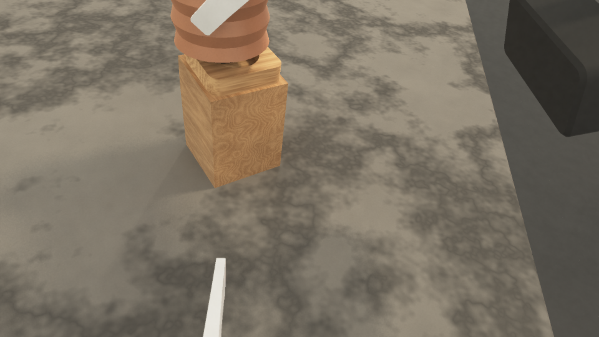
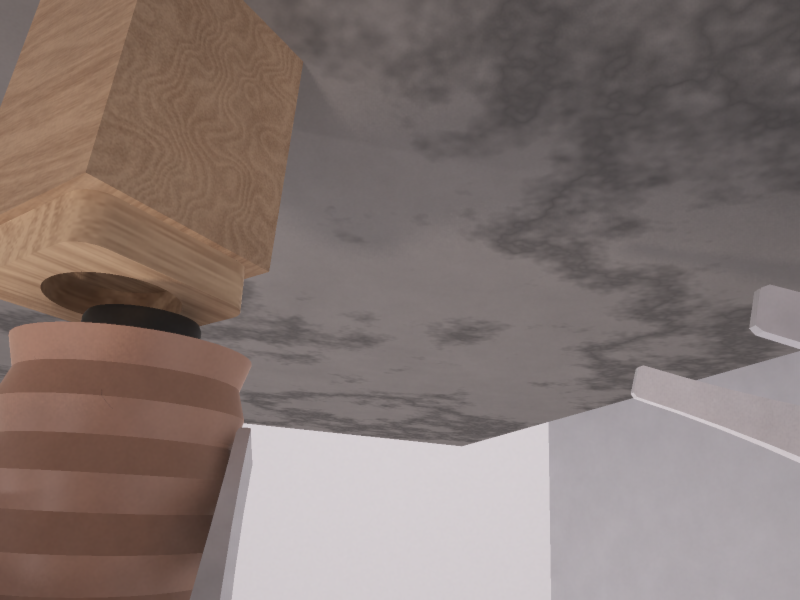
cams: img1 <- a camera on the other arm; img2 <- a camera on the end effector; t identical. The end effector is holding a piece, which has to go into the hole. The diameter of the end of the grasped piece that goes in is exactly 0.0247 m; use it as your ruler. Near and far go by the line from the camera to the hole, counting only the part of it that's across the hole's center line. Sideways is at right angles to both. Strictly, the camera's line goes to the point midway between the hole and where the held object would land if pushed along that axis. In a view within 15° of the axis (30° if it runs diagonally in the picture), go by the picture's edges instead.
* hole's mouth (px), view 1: (233, 53)
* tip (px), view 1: (223, 52)
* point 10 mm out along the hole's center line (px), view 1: (234, 36)
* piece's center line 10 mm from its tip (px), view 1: (222, 34)
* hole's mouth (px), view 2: (114, 299)
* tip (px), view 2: (144, 320)
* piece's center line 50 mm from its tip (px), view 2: (97, 564)
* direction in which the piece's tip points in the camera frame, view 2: [0.05, -0.95, 0.32]
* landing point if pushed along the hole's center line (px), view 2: (146, 308)
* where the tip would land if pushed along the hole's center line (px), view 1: (223, 56)
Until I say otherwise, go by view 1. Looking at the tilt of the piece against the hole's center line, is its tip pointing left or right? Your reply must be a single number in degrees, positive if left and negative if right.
-4
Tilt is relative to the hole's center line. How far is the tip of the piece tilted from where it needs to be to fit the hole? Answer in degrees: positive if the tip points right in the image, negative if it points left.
+4°
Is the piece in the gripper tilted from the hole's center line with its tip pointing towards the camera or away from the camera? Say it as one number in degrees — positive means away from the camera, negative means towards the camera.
-3
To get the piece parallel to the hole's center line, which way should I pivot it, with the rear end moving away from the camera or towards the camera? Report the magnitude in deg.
towards, 3 degrees
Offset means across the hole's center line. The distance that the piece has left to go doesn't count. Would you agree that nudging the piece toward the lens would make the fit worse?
Yes
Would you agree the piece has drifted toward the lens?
Yes
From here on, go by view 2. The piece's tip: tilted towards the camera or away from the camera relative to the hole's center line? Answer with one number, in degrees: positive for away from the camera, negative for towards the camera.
-5
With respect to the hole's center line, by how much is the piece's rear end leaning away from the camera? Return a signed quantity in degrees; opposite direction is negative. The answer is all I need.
5
